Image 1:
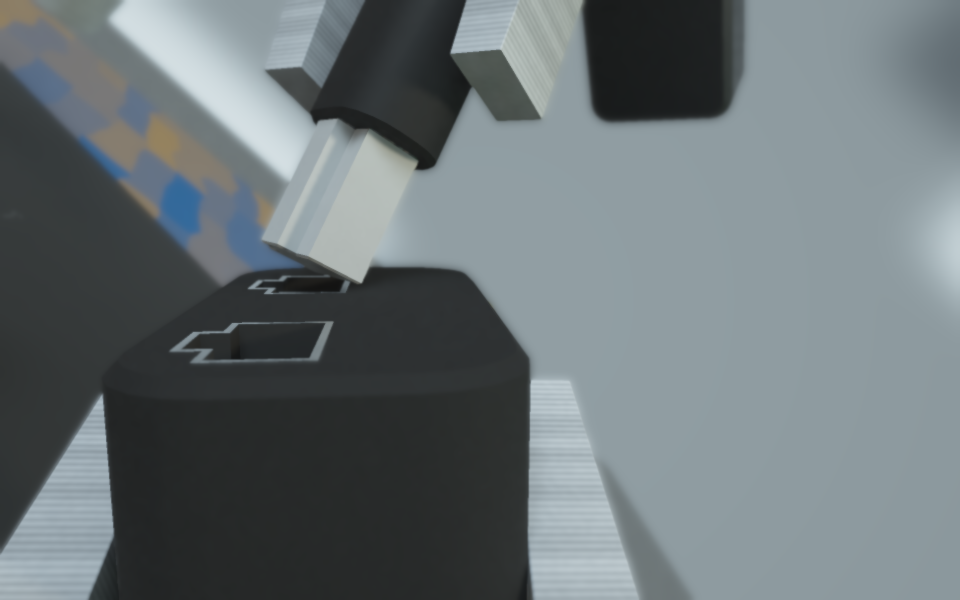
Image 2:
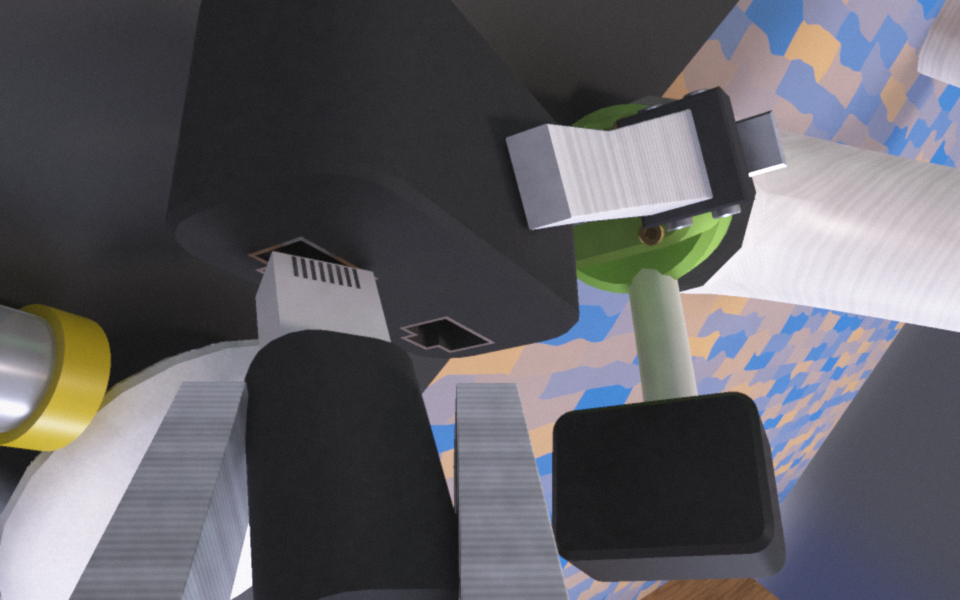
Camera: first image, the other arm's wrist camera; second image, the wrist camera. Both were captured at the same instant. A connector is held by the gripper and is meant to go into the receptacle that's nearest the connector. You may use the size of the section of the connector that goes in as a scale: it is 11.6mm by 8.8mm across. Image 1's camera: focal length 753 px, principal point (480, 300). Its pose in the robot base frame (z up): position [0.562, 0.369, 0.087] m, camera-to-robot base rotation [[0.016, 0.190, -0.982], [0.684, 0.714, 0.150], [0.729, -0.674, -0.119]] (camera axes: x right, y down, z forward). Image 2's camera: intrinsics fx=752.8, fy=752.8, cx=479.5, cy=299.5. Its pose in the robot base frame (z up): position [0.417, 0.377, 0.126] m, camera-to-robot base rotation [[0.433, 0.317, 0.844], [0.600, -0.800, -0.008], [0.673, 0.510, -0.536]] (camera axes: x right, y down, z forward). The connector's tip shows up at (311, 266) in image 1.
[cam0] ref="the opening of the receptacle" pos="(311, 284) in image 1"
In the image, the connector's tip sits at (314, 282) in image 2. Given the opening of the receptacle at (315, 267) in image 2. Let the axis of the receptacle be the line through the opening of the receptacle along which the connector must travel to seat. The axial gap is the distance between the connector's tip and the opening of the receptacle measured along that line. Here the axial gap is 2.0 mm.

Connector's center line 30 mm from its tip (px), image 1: (425, 27)
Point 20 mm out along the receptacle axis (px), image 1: (305, 95)
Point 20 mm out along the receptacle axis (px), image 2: (302, 440)
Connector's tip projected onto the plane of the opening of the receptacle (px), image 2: (315, 266)
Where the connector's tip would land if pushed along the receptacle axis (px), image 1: (312, 284)

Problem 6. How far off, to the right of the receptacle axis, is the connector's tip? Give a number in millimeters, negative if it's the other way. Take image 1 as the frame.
0.1

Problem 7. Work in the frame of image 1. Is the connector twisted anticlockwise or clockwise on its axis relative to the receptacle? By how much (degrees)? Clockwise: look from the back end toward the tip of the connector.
Anticlockwise, 29°

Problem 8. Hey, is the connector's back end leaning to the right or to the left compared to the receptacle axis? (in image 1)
Right

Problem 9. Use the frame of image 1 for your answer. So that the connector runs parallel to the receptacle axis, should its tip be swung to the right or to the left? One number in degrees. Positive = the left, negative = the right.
-27

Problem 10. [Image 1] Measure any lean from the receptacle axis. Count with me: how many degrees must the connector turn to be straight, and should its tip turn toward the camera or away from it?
12 degrees, away from the camera.

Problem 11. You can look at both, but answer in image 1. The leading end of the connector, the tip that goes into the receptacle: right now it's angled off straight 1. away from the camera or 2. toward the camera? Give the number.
2
